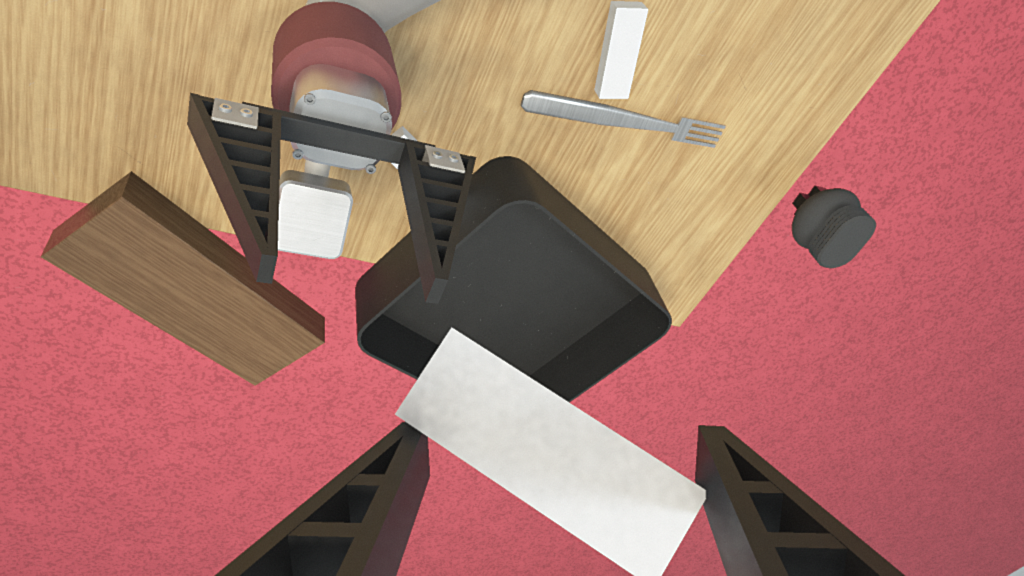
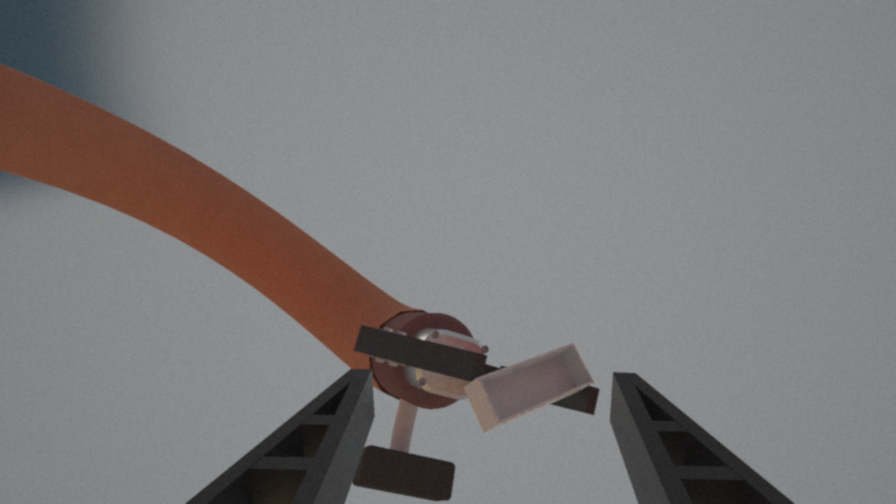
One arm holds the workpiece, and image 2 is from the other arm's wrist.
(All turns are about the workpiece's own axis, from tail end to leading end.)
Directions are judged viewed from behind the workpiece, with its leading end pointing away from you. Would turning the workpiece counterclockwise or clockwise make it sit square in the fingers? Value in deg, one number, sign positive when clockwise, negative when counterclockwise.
-32
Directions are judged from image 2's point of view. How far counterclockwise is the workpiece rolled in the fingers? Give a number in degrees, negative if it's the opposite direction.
32
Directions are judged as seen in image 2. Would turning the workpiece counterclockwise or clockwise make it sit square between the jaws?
Clockwise
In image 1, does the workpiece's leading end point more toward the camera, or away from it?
Away
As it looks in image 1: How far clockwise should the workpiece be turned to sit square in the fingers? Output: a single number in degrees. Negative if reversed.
-32
